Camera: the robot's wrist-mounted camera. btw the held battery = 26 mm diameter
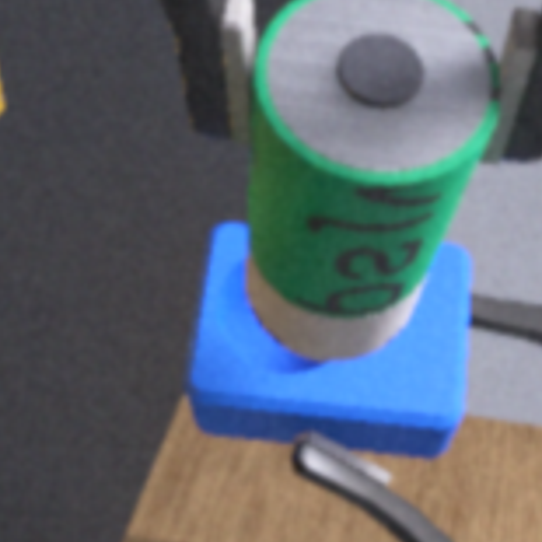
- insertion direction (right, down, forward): [0.04, 0.39, 0.92]
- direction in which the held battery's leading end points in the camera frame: [-0.04, 0.36, 0.93]

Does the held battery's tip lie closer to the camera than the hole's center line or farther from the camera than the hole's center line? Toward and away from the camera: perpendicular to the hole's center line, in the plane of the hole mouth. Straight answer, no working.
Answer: closer
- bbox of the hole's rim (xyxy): [215, 245, 359, 374]

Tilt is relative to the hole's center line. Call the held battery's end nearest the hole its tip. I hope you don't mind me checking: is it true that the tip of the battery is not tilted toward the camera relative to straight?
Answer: Yes

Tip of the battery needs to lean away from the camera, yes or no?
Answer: No
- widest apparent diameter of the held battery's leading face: 171 px
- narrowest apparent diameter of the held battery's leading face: 152 px

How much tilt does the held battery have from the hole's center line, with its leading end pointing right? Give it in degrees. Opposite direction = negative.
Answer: -4

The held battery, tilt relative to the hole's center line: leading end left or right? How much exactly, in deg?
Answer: 4° left
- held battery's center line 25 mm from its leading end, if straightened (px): (334, 193)
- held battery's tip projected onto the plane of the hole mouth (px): (325, 358)
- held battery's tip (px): (329, 283)
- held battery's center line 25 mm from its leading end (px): (349, 198)

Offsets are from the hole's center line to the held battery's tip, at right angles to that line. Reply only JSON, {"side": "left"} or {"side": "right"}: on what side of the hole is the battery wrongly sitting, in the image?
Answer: {"side": "right"}
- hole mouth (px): (287, 307)
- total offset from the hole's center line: 12 mm
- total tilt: 5°
